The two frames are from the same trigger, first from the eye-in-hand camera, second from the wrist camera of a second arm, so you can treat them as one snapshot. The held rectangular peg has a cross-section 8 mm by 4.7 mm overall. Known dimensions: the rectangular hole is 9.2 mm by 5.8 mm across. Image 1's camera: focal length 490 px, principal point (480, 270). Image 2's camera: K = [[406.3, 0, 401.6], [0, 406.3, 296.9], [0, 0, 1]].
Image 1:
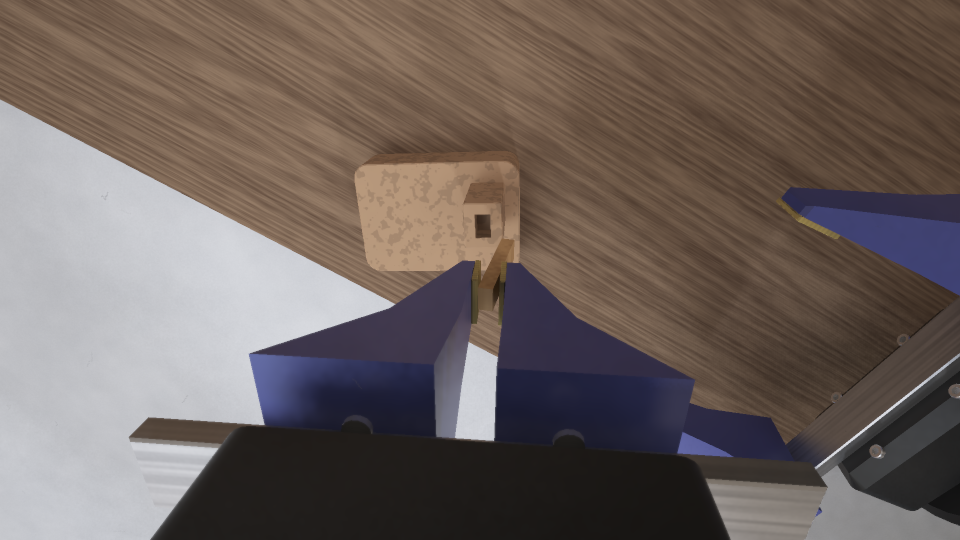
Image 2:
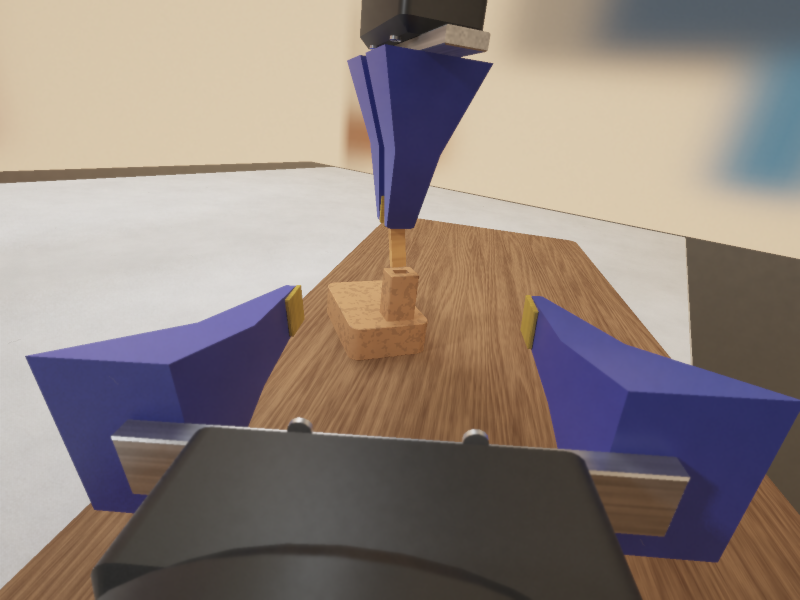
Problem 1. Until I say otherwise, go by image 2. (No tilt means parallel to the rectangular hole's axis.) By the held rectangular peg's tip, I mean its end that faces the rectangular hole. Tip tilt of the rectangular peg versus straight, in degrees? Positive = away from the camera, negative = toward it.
-7°

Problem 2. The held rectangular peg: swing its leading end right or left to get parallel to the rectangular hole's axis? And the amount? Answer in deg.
left, 8°

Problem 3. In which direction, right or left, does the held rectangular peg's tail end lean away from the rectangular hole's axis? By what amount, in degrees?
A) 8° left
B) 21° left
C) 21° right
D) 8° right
A

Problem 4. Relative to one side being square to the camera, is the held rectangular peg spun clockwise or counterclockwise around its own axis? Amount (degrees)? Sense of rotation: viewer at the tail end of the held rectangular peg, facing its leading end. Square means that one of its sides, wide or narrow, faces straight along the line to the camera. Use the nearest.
Hard to tell from this view: probably between 10° counterclockwise and 43° counterclockwise. A closer look or another angle would help.

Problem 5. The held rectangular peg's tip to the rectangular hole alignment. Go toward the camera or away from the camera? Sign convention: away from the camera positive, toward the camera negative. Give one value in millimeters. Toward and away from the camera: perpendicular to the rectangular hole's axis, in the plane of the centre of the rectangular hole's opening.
+11.1

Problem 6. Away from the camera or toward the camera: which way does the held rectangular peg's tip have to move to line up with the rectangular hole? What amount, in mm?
away, 11.1 mm
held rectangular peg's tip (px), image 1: (507, 249)
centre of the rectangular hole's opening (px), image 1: (482, 226)
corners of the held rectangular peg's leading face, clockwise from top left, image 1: (501, 238), (514, 239), (513, 259), (501, 257)
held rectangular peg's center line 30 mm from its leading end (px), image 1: (488, 292)
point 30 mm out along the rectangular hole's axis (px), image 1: (475, 258)
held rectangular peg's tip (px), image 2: (398, 266)
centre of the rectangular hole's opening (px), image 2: (401, 271)
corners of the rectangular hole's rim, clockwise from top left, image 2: (392, 270), (406, 269), (410, 273), (395, 273)
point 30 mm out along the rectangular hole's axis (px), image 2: (406, 221)
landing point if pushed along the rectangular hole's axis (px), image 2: (396, 277)
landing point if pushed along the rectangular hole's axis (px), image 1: (508, 241)

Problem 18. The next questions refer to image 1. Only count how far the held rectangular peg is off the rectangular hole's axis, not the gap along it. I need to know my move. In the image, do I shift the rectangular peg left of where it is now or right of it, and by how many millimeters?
Left of it, 10.3 mm

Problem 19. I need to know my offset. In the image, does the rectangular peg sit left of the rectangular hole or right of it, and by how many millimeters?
Right of it, 10.3 mm
